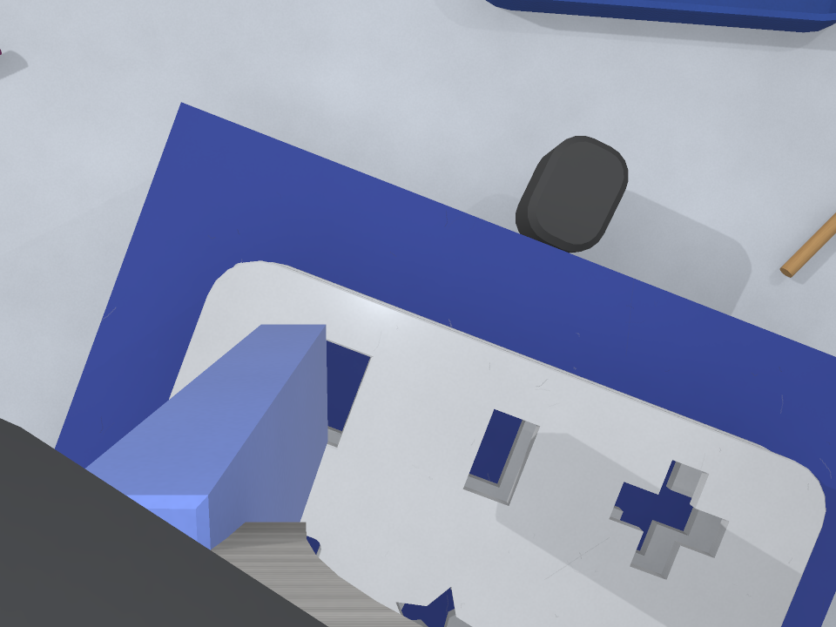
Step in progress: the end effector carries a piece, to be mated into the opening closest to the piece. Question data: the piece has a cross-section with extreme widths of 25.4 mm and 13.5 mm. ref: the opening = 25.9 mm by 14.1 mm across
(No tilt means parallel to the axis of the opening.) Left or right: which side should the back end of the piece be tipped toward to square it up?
Right
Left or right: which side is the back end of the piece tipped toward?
Left
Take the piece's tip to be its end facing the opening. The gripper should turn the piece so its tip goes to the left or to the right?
So the tip goes to the left.
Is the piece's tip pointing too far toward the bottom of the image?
No
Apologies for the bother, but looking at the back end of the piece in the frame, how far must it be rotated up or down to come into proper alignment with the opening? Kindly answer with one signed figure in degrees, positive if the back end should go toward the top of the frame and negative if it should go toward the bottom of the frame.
+6°
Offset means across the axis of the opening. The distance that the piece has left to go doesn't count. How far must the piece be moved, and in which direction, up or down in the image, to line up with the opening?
9 mm down
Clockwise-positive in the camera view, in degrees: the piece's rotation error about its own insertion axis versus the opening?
-21°
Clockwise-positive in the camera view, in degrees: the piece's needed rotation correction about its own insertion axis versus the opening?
21°
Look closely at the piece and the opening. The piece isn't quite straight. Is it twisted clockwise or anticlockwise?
anticlockwise
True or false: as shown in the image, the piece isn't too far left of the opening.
False
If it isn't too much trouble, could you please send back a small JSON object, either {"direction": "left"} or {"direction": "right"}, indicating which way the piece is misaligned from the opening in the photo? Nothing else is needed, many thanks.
{"direction": "left"}
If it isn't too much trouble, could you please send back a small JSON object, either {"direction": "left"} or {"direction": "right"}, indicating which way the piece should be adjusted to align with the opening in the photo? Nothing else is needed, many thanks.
{"direction": "right"}
